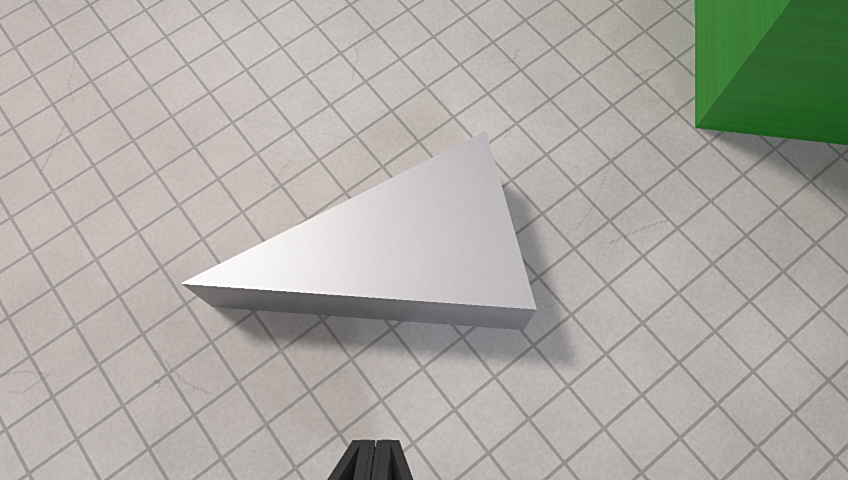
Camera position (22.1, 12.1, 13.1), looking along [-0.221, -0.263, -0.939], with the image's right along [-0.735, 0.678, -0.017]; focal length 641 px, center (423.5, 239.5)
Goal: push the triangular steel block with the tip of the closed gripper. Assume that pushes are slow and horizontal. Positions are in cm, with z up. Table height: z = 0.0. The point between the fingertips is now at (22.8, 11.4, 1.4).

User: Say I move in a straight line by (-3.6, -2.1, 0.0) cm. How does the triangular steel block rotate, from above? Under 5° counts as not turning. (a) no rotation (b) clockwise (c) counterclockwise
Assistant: c

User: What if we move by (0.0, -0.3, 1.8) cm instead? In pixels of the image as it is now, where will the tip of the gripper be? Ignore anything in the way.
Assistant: (351, 455)
